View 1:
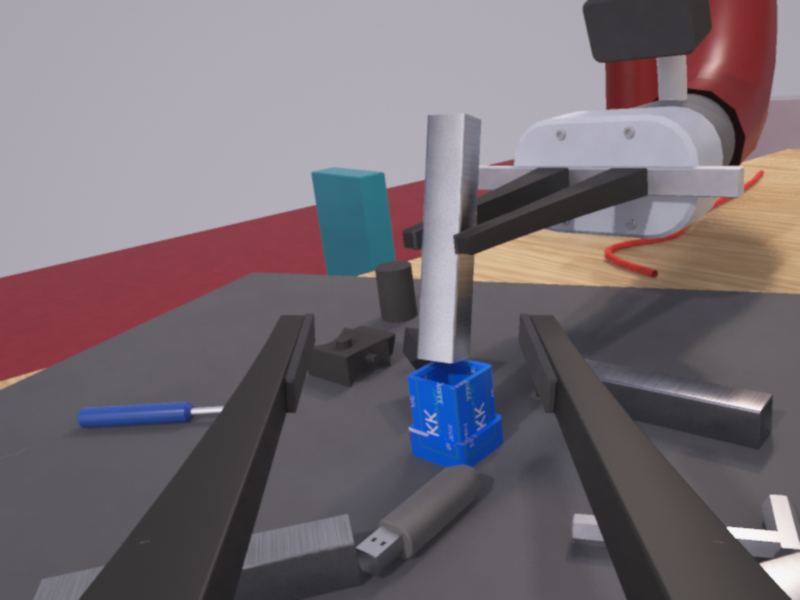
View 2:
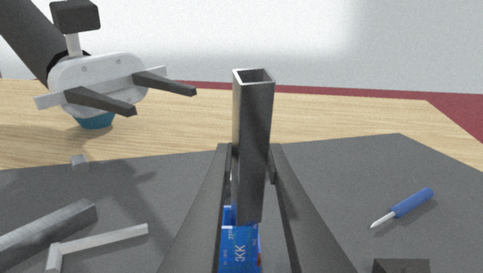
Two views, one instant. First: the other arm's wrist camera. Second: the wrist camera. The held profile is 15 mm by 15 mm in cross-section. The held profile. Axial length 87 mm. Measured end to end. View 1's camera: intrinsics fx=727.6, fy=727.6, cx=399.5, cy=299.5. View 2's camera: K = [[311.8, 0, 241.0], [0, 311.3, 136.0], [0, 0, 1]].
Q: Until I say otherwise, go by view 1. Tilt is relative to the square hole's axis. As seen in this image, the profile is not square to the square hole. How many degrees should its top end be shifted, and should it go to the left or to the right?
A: 8.9 degrees, to the left

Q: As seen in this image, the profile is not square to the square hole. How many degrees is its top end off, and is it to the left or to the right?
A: 8.9 degrees, to the right

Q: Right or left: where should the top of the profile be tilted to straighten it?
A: left

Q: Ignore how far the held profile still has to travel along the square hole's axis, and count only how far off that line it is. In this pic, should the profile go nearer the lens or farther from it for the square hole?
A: Nearer

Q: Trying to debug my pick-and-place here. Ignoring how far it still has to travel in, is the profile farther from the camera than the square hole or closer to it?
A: Farther

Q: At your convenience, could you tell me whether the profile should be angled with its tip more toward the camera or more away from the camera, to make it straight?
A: Away

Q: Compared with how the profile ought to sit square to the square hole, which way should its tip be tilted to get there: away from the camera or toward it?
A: Away from the camera

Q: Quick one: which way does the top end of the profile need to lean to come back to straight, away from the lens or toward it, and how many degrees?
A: Toward the lens, 12.8°

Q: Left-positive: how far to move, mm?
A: -2 mm

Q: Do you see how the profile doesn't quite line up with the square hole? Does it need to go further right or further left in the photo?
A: It needs to go further right.
